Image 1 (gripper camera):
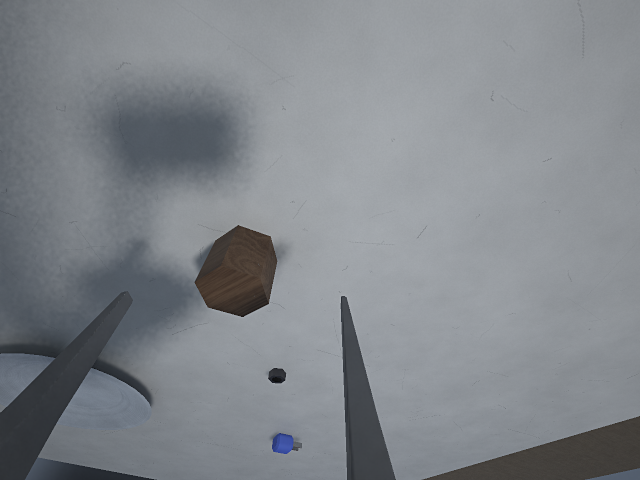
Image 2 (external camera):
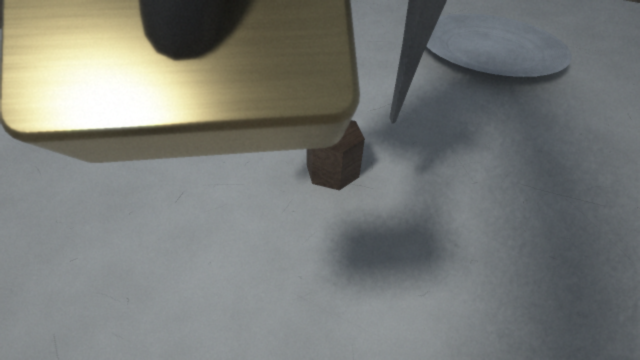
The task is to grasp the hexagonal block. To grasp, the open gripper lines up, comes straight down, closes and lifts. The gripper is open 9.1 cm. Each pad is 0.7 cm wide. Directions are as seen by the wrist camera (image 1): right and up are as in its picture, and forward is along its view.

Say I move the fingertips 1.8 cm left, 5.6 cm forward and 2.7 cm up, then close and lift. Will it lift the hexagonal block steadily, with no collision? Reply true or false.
false

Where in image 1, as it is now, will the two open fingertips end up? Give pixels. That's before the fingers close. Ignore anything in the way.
(160, 236) and (305, 238)

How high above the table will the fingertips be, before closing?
1.8 cm
